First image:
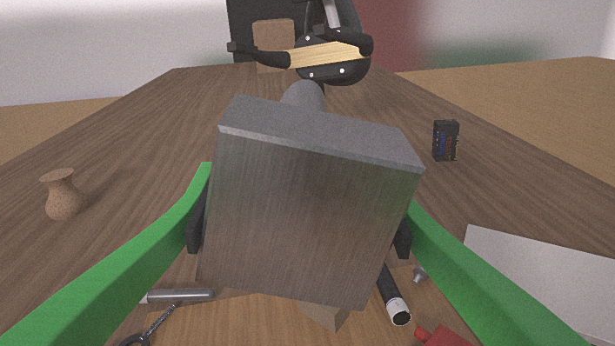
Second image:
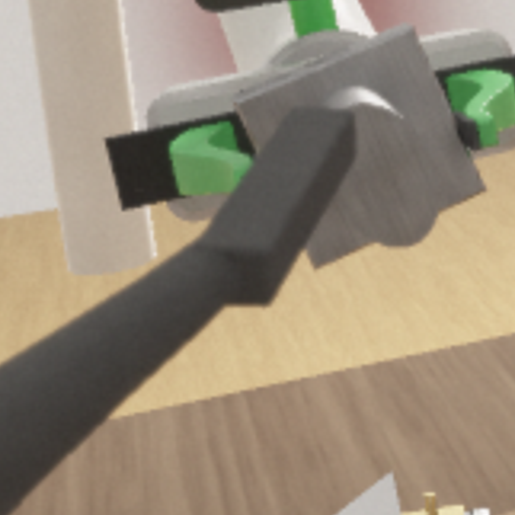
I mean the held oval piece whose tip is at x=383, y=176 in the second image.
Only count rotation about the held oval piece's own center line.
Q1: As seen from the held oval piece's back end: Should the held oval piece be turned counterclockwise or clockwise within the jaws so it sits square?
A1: counterclockwise
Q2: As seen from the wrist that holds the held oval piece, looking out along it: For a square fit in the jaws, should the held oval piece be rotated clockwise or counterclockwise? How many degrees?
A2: counterclockwise, 12 degrees
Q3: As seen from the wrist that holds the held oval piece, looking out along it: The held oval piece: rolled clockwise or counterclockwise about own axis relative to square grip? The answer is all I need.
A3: clockwise
